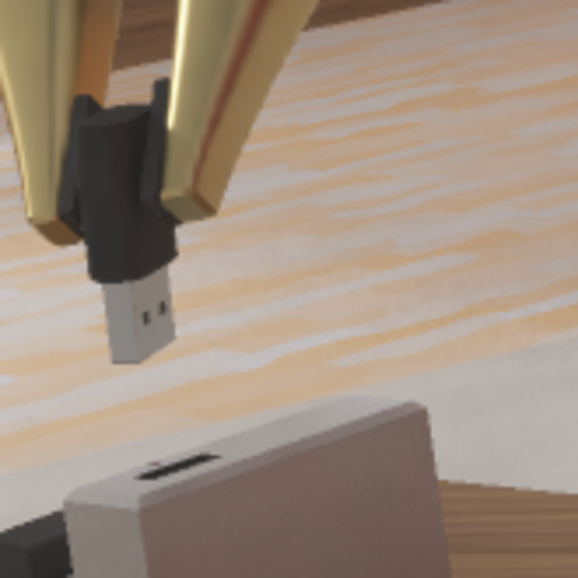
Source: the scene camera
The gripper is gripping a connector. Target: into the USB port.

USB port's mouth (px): (177, 467)
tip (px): (144, 352)
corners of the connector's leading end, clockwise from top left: (110, 364), (148, 340), (177, 340), (140, 364)
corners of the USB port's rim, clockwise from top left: (129, 478), (201, 453), (224, 456), (153, 480)
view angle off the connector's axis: 76°
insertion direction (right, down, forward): [0.12, 0.99, 0.11]
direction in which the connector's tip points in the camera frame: [0.08, 0.98, 0.16]
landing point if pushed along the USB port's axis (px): (162, 472)
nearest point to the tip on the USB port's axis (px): (159, 347)
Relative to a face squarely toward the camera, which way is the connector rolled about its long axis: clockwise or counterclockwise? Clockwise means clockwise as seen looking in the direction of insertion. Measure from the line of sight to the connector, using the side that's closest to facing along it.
clockwise
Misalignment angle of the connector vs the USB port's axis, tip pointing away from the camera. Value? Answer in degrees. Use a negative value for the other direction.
3
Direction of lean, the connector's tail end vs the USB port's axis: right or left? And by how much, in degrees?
2° right
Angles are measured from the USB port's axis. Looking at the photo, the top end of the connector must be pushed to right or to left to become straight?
left
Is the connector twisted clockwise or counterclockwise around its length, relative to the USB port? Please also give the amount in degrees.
26° counterclockwise
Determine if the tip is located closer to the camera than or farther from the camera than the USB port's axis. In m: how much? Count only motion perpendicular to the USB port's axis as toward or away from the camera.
Hard to tell from this view: somewhere between 0.0090 m closer and 0.0010 m farther. I'd look again from closer, or from another side.
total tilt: 4°
